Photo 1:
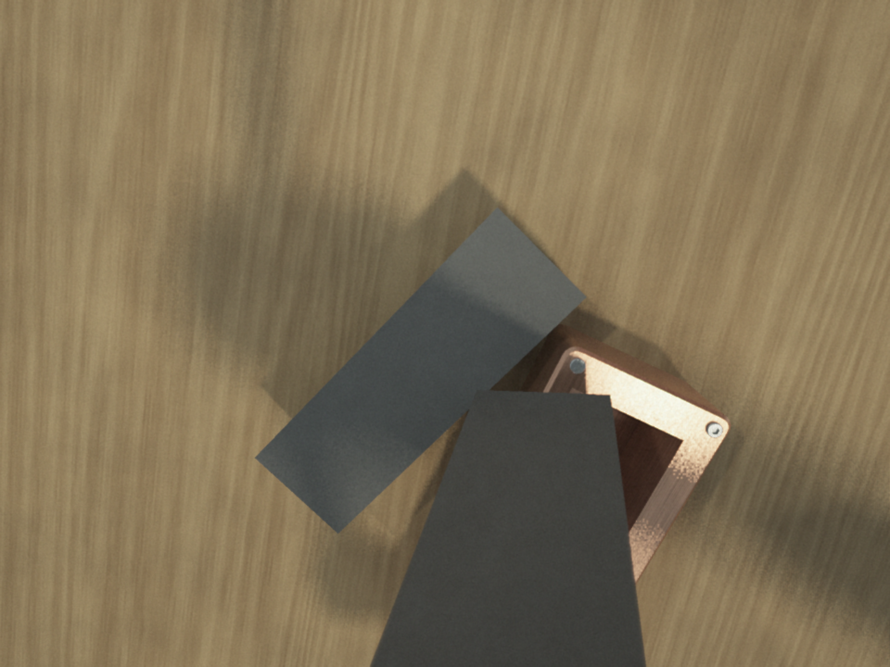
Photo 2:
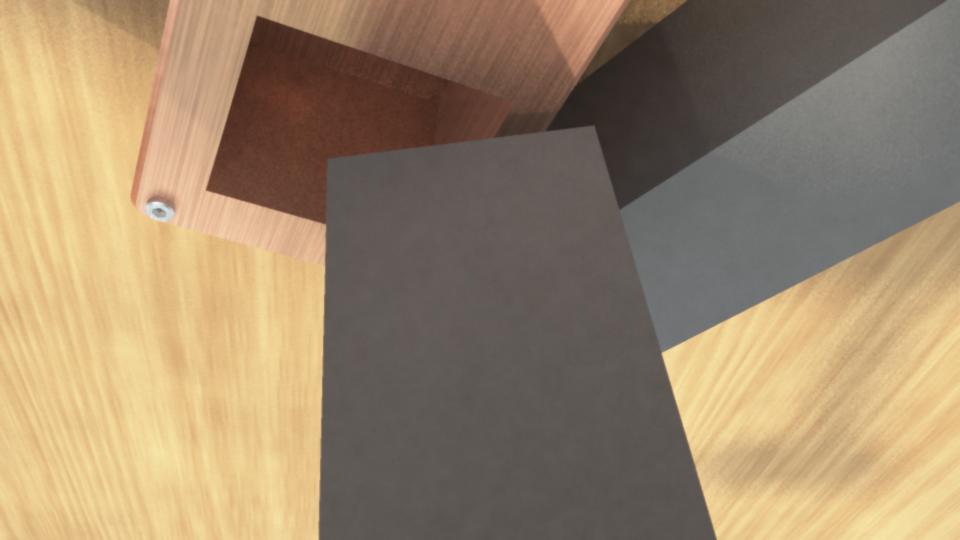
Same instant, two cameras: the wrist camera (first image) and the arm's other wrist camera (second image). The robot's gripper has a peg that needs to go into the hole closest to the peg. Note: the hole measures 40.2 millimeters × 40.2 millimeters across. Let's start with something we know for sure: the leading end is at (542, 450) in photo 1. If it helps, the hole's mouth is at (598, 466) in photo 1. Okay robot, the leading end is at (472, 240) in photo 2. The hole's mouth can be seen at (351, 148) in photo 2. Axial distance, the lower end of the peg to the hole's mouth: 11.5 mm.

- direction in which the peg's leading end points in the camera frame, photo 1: [0.20, -0.31, 0.93]
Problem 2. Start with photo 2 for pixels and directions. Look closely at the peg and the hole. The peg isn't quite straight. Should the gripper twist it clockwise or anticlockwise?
clockwise
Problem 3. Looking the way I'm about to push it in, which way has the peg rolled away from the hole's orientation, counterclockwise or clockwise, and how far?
Counterclockwise, 27.0°.
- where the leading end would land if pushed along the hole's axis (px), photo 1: (539, 437)
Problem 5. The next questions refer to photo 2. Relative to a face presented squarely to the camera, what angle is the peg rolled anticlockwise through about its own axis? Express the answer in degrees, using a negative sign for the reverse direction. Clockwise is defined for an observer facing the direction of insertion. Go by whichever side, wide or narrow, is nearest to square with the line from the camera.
-0.5
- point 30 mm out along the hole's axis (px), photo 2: (328, 296)
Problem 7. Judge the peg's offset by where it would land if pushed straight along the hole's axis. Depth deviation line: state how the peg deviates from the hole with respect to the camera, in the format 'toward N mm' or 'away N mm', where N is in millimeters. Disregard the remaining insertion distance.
away 6.1 mm
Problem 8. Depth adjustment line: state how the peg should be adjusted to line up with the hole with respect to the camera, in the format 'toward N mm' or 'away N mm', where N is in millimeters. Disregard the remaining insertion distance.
toward 6.1 mm
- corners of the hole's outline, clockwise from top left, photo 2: (256, 15), (514, 102), (425, 252), (205, 190)
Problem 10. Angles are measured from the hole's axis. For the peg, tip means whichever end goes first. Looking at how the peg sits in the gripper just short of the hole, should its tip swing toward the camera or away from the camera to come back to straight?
Its tip should swing 8.4° toward the camera.
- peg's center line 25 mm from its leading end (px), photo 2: (488, 357)
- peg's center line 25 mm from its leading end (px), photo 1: (537, 496)
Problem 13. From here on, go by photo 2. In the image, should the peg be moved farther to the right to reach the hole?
No
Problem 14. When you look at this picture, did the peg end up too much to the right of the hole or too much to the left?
right
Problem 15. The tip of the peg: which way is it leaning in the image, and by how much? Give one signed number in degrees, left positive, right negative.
6.3°
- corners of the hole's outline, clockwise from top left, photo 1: (572, 387), (684, 440), (624, 540), (517, 490)
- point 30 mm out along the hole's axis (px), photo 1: (617, 510)
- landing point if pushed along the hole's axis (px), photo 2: (475, 188)
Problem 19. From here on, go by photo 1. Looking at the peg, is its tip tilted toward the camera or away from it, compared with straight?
toward
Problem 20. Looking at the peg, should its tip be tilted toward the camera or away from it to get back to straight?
away
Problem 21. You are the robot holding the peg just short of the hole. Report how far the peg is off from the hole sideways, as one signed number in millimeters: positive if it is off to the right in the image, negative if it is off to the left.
-15.5 mm
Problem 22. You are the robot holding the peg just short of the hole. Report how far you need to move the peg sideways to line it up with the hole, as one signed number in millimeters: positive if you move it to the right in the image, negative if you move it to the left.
+15.5 mm
